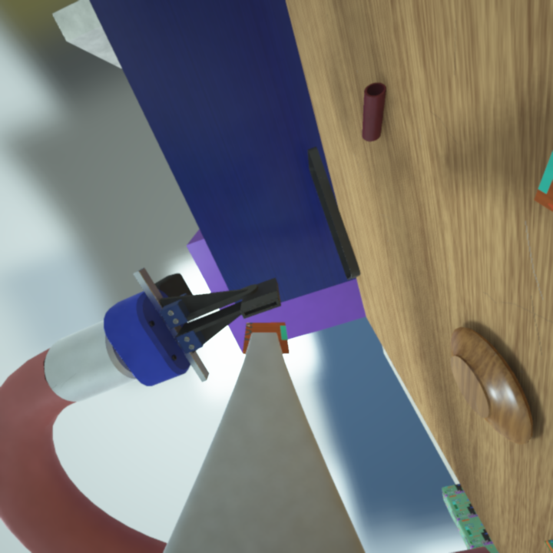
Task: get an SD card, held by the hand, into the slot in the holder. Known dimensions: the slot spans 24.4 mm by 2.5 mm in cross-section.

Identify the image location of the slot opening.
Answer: (260, 308)
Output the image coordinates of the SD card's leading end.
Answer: (265, 323)
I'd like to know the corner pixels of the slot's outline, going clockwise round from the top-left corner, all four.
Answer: (244, 312), (276, 301), (277, 304), (245, 315)
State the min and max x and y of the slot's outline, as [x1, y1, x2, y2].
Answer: [244, 301, 277, 315]
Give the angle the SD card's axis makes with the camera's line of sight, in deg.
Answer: 27 deg
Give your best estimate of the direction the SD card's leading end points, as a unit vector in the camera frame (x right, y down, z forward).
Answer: [-0.04, -0.30, 0.95]
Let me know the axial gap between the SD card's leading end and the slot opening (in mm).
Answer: 28.2 mm
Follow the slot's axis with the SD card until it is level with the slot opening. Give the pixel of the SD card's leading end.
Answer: (265, 305)
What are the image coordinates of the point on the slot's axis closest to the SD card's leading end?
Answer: (260, 327)
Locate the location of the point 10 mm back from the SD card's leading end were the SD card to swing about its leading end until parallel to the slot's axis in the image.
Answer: (265, 331)
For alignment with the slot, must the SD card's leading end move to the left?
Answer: yes
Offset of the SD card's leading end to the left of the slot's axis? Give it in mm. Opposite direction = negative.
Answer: -3.5
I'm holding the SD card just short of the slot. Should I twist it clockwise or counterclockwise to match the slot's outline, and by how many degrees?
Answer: Counterclockwise, 21 degrees.
